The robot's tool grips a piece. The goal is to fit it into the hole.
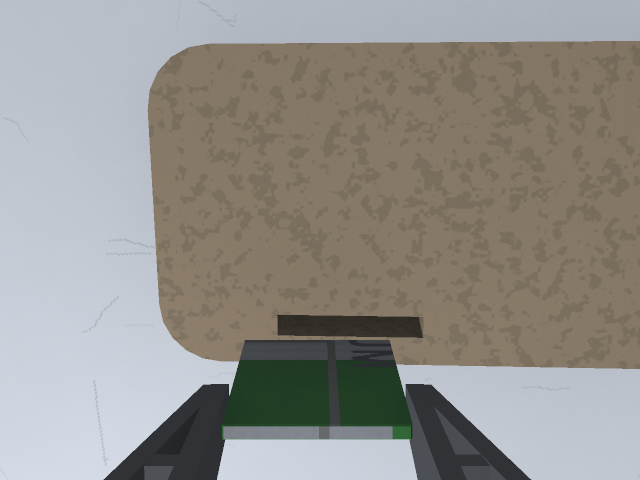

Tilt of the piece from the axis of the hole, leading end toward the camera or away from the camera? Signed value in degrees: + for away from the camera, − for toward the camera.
2.4
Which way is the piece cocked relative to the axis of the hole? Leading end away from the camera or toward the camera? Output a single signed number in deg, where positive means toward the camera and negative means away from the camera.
-2.4
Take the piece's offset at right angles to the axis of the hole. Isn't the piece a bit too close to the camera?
No
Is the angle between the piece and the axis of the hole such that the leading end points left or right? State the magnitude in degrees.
Left, 3.2°
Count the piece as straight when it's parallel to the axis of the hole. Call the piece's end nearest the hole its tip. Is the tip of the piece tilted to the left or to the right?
The tip is tilted to the left.
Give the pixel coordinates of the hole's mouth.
(349, 326)
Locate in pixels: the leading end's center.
(317, 345)
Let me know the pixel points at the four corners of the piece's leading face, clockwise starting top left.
(245, 339), (389, 339), (389, 351), (245, 351)
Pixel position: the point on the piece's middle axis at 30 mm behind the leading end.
(317, 425)
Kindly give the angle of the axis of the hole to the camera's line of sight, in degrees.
20.5°
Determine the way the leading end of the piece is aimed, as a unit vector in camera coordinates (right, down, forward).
[0.00, -0.21, 0.98]
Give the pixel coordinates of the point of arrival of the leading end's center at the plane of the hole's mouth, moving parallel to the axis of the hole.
(320, 326)
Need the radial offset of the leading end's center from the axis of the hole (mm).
5 mm
